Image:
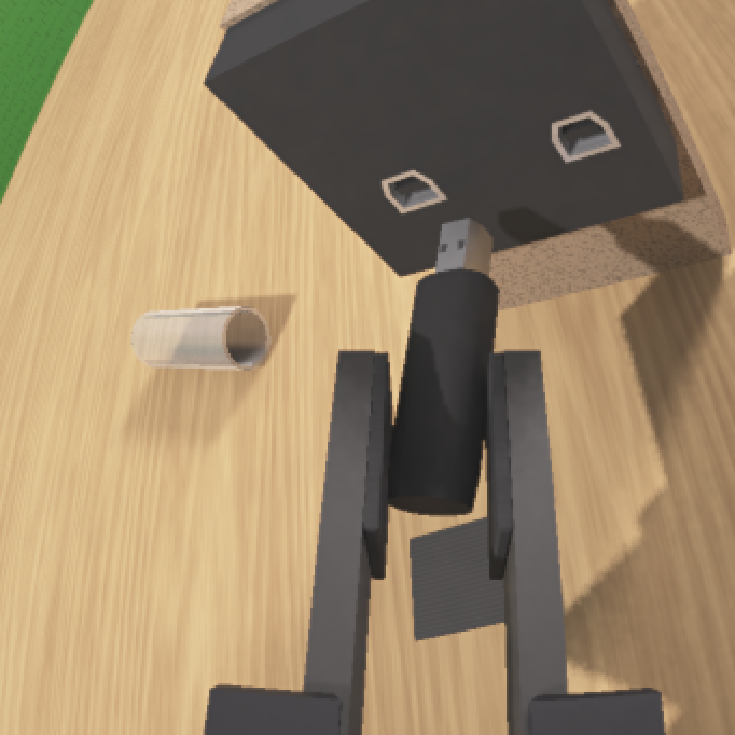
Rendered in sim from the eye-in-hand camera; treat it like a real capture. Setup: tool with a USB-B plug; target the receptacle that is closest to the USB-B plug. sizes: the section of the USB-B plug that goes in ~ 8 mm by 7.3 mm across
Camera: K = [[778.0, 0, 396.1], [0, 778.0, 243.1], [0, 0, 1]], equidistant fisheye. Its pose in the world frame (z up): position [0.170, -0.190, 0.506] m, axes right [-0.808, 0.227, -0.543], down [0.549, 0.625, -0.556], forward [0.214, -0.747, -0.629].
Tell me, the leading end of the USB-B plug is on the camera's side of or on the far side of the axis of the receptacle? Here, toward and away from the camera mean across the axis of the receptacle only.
Camera's side
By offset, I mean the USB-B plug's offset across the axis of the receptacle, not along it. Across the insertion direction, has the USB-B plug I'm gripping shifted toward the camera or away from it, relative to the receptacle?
It has shifted toward the camera.
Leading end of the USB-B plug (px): (465, 230)
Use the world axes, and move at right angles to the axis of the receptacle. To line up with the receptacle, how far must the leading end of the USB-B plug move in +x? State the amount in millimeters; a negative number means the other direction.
9
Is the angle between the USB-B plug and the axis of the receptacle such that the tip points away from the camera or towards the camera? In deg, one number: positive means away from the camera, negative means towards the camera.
-4
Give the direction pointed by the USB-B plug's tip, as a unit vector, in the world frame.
[-0.46, -0.89, 0.04]
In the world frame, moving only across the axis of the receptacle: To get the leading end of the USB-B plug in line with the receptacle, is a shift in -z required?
No
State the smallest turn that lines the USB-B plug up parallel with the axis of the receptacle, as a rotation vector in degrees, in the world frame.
[2, -1, 3]
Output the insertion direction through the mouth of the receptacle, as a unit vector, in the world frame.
[-0.41, -0.91, 0.00]
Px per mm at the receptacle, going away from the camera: 3.3
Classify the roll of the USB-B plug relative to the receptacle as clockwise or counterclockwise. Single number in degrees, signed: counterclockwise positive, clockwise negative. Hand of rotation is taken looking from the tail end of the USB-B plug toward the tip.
-2
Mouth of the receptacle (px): (411, 191)
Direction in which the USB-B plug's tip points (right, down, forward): [0.15, -0.83, 0.54]
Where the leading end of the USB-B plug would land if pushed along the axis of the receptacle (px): (468, 193)
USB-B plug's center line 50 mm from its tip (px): (430, 496)
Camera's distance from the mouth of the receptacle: 15.0 cm
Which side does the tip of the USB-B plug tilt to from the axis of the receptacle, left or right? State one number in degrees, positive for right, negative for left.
1
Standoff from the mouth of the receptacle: 9 mm
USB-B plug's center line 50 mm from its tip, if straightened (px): (437, 491)
